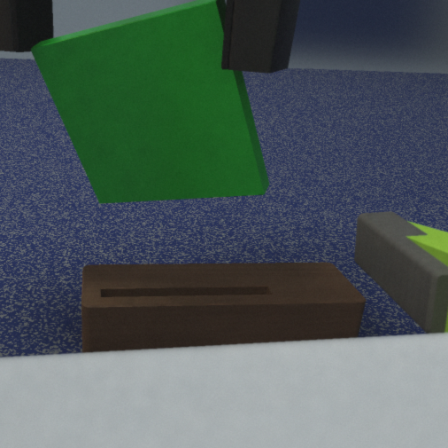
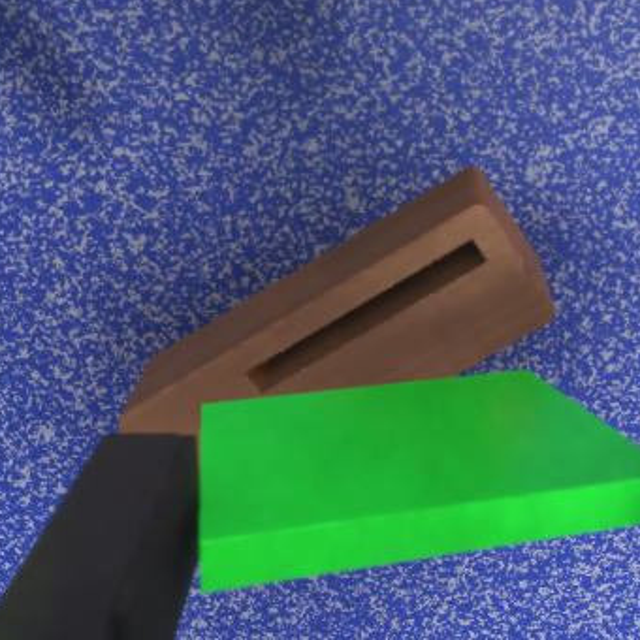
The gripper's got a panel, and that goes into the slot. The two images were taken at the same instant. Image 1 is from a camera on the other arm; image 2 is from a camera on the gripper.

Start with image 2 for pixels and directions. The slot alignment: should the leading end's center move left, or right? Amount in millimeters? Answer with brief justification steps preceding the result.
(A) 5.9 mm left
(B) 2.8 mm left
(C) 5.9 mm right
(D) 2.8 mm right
Leading end at [371, 401], slot at [363, 319]
Gap along the axis ≈ 30.4 mm
Pushed straight in, it lands at [380, 303]
Its miss has a component of 14.9 px right
Scale that way ≈ 5.31 px/mm
Offset = 14.9 / 5.31 = 2.8 mm
So: B

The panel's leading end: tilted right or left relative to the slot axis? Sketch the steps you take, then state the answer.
Leading end at [371, 401]
30 mm back along its center line: [417, 470]
If it were straight, that would be at [359, 551]
The difference has a component of 50.0 px right
At about 8.25 px/mm, that's 50.0 / 8.25 = 6.1 mm
Its tail end leans asin(6.1 / 30) = 12° that way, so its leading end points left
So: Left

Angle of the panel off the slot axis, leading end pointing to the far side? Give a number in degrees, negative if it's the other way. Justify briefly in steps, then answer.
Leading end at [371, 401]
30 mm back along its center line: [417, 470]
If it were straight, that would be at [359, 551]
The difference has a component of 71.1 px to the near side
At about 6.99 px/mm, that's 71.1 / 6.99 = 10.2 mm
Its tail end leans asin(10.2 / 30) = 20° that way, so its leading end points to the far side
So: 20

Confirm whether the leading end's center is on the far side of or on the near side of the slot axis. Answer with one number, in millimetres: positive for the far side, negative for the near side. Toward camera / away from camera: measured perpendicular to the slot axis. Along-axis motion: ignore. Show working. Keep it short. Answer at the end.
Image 2: leading end at [371, 401], slot at [363, 319]
Image 1: leading end at [178, 195], slot at [186, 291]
Let g be the gap along the axis, d the offset away from image 2's camera, and s the offset to the right in image 2
s ≈ 2.8 mm
In image 2 it looks 12.1 mm out along the axis: 0.5 g + 0.87 d - 0.01 s = 12.1
In image 1 it looks 26.2 mm out along the axis: 0.89 g + 0.41 d + 0.22 s = 26.2
Solving: g = 30.4 mm, d = -3.5 mm
So: -3.5

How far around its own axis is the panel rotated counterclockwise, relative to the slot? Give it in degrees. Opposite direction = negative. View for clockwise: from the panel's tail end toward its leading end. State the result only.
-33

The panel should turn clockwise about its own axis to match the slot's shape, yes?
No
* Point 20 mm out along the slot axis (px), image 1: [191, 229]
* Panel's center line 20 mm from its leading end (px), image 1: [155, 129]
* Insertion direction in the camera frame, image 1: [-0.03, 0.91, 0.41]
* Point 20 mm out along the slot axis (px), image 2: [356, 380]
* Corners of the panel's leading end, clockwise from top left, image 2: [201, 403], [526, 369], [528, 399], [201, 437]
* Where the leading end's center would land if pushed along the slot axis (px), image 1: [172, 292]

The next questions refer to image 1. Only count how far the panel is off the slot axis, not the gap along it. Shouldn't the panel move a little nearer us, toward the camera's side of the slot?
No

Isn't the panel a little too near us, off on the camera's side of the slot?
Yes

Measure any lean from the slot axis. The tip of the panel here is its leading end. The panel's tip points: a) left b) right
b

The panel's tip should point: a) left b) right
a
